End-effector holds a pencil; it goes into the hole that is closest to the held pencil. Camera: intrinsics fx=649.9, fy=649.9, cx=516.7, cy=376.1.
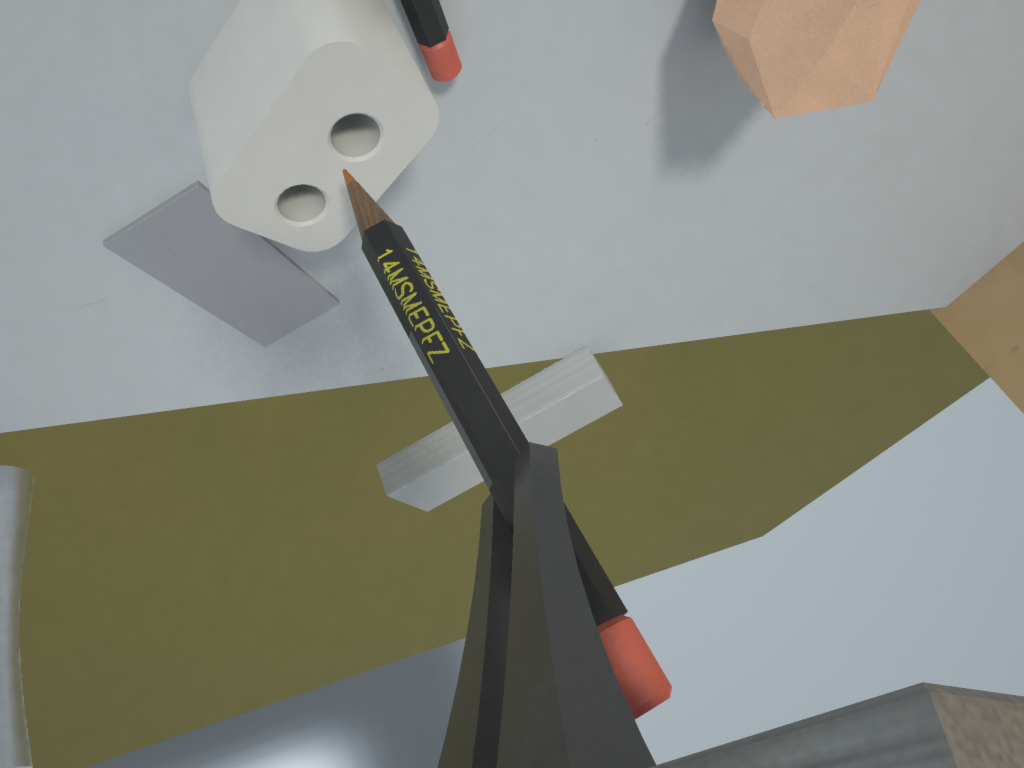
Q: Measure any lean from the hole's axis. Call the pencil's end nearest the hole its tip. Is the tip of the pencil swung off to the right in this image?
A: No.
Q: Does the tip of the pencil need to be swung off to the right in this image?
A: Yes.
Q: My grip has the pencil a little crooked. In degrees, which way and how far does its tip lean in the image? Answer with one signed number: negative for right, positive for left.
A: 6°
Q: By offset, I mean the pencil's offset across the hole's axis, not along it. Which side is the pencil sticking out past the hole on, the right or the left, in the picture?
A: left
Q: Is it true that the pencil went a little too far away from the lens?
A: No
